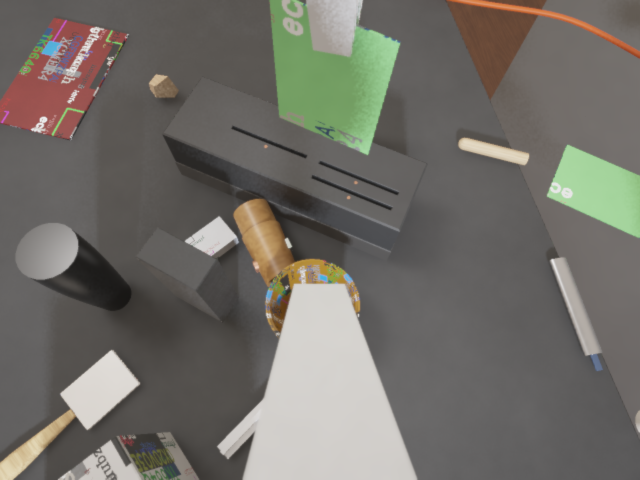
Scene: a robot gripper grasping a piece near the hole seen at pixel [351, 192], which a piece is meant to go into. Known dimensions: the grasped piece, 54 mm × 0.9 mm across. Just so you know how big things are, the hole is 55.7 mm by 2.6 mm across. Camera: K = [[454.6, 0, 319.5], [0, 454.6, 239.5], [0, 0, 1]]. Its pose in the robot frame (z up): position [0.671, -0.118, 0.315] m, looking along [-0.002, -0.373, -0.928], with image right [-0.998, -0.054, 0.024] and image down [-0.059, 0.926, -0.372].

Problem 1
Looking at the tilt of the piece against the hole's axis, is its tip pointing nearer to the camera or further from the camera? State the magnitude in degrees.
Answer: further, 4 degrees

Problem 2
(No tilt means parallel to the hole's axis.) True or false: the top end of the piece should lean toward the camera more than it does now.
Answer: False

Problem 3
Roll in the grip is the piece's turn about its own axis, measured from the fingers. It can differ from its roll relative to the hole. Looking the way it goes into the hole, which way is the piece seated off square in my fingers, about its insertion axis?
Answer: Clockwise

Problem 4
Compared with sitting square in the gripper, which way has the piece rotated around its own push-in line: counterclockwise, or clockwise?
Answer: It has rotated clockwise, by 11 degrees.

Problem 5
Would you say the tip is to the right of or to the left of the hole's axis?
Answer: left

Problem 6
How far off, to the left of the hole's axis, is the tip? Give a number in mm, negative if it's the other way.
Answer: 20.5

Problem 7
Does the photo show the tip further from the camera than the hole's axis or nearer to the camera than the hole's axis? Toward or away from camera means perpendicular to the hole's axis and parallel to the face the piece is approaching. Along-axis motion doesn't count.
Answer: further

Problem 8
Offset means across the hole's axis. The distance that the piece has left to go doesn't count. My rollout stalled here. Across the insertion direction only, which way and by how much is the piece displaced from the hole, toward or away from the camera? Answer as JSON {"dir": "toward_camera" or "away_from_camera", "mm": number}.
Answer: {"dir": "away_from_camera", "mm": 8.3}

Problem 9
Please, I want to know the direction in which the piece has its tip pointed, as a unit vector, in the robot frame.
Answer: [0.02, -0.07, -1.00]

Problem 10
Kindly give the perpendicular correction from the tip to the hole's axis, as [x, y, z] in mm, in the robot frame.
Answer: [-19.9, 9.5, 0.0]

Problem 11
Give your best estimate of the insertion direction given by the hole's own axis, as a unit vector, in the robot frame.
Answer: [0.00, 0.00, -1.00]

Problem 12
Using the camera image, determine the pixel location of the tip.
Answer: (323, 135)

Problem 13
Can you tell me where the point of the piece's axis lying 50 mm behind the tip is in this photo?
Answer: (328, 77)

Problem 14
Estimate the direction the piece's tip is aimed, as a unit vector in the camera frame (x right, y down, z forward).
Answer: [-0.04, 0.30, 0.95]

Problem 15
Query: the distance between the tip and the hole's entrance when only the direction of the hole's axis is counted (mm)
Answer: 46.6 mm

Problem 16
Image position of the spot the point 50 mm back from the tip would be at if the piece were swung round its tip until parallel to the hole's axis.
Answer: (326, 70)

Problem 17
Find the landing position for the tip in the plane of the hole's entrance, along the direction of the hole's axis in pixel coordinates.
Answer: (321, 177)
